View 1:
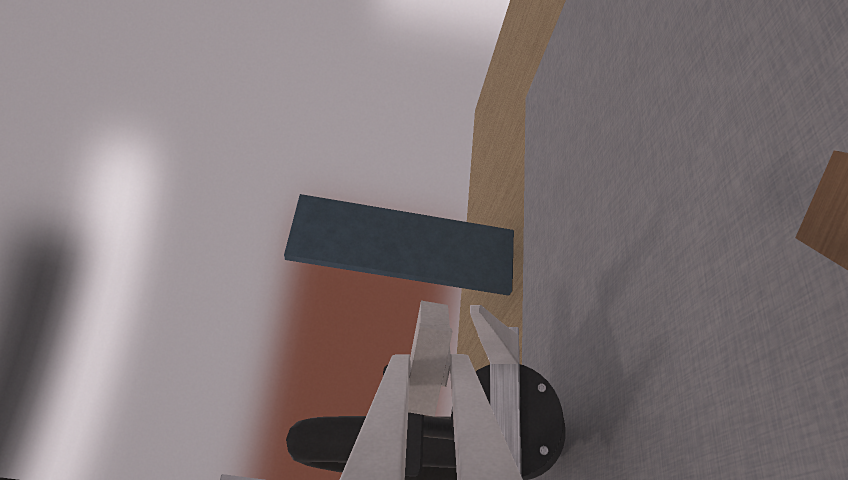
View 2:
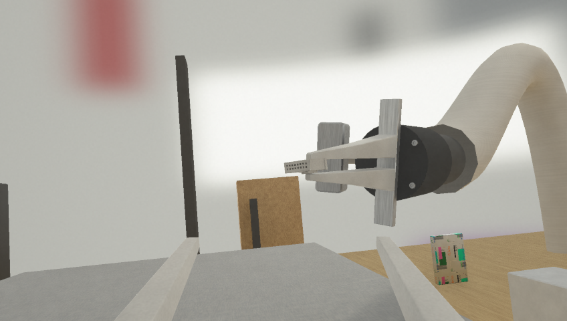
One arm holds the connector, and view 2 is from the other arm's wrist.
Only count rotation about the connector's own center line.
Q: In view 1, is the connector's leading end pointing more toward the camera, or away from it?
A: away
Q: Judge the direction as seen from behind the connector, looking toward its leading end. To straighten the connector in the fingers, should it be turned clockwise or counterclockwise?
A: counterclockwise
